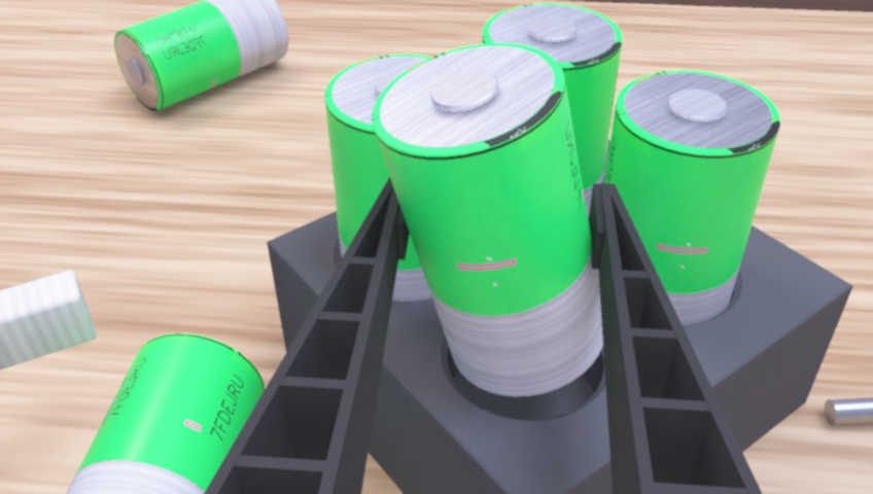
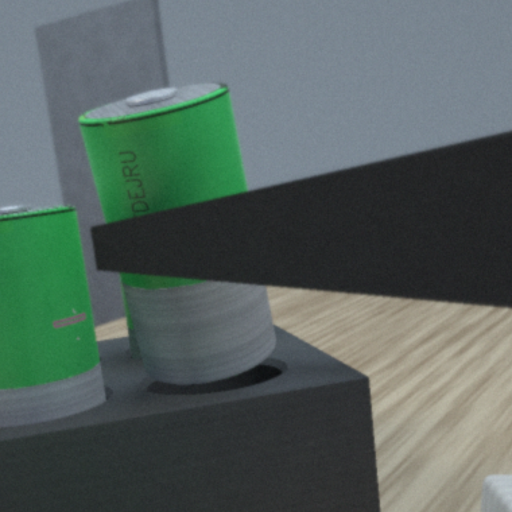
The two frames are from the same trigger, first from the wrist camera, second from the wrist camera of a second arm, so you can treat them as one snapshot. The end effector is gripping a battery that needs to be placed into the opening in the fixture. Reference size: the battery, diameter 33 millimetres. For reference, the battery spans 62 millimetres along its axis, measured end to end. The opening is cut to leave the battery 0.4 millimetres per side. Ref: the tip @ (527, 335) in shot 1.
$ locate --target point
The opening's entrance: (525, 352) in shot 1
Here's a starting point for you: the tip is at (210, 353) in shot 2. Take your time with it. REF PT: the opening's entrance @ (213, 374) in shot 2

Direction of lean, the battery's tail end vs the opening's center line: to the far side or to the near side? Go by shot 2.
near side

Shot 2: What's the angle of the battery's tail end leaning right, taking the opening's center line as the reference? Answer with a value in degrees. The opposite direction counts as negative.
-5

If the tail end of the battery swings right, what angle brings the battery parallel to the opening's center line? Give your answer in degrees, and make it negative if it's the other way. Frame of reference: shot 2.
5

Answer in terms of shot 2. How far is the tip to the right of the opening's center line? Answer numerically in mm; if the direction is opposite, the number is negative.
-0.2

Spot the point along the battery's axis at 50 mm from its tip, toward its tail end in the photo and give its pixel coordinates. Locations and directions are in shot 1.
(478, 146)

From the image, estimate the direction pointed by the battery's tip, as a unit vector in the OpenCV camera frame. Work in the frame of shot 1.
[0.24, 0.73, 0.64]

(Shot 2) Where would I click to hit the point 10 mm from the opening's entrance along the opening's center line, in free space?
(208, 334)

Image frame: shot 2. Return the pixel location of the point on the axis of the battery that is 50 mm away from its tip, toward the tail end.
(164, 151)

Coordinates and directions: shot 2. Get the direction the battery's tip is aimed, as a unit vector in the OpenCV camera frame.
[0.20, 0.88, 0.43]

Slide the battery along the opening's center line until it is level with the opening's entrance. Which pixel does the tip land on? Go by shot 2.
(213, 374)

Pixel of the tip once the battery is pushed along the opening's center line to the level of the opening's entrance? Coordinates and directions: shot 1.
(525, 352)
